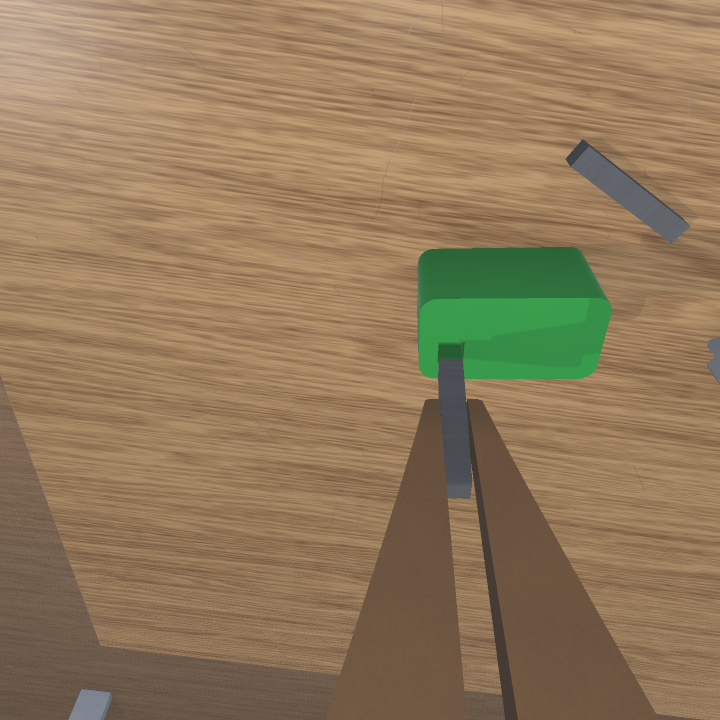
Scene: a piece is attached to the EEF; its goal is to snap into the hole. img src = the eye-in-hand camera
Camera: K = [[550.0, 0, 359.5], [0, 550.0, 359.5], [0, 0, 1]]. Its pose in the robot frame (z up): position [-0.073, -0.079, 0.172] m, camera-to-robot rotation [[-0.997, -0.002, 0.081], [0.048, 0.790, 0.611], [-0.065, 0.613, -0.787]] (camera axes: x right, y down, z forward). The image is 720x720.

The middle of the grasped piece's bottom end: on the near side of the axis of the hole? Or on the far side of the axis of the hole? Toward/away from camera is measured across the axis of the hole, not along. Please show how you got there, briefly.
Leading end at [450, 367], hole at [450, 352]
Gap along the axis ≈ 9.4 mm
Pushed straight in, it lands at [448, 349]
Its miss has a component of 3.7 px to the near side
Scale that way ≈ 2.41 px/mm
Offset = 3.7 / 2.41 = 1.5 mm
Answer: Near side
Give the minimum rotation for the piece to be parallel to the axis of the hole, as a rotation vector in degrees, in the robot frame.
[5, -1, 0]
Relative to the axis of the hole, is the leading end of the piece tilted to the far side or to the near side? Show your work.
If it were straight, the piece would be seen about 39° from end-on
It's seen about 44° from end-on
Its rear end leans 44 - 39 = 5° to the far side, so its leading end points to the near side
Answer: Near side
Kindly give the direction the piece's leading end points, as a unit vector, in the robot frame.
[-0.02, -0.09, -1.00]
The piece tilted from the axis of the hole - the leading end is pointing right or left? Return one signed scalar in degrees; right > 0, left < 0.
2
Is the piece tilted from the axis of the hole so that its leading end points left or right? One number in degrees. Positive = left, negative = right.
-2
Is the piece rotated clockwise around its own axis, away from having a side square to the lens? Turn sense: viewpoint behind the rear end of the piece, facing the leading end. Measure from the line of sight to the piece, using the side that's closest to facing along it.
Yes
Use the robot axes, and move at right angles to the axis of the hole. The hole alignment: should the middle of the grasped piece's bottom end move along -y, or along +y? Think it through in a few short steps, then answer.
Move right ≈ 0.7 mm, along [-0.99, -0.13, 0.00]
Move to the far side ≈ 1.5 mm, along [-0.13, 0.99, 0.00]
y: 0.7 × -0.13 + 1.5 × 0.99 = 1.4 mm
Answer: +y
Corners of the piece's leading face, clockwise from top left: [439, 358], [462, 358], [461, 375], [438, 375]
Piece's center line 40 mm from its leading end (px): [455, 472]
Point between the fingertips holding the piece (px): [452, 408]
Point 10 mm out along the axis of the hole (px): [452, 371]
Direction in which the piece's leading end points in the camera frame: [0.08, -0.69, 0.72]
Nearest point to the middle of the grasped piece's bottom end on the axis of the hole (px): [452, 370]
